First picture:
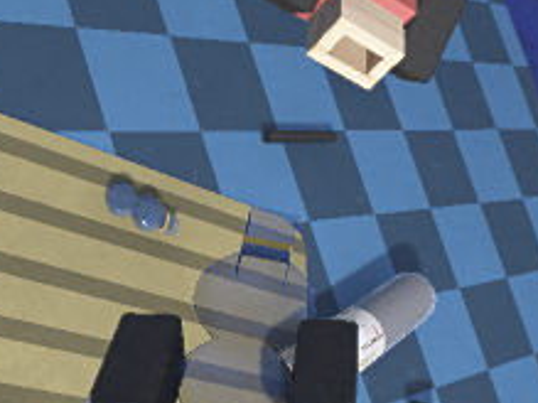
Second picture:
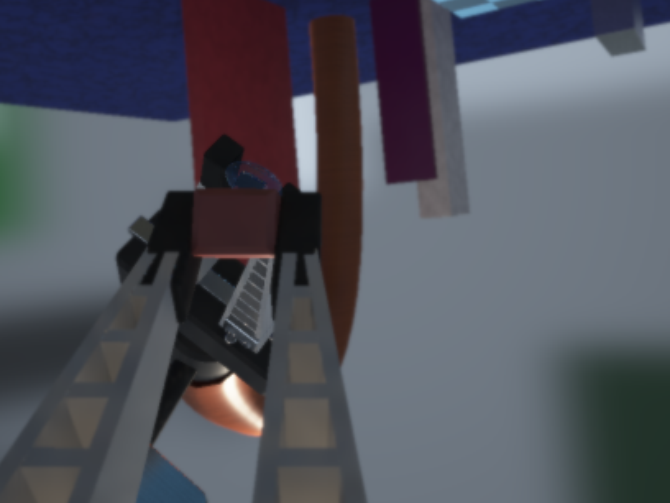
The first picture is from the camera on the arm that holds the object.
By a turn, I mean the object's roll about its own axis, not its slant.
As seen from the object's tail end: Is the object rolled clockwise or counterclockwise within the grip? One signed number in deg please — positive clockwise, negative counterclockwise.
6.8

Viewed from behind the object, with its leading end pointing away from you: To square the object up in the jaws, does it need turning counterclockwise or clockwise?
Counterclockwise
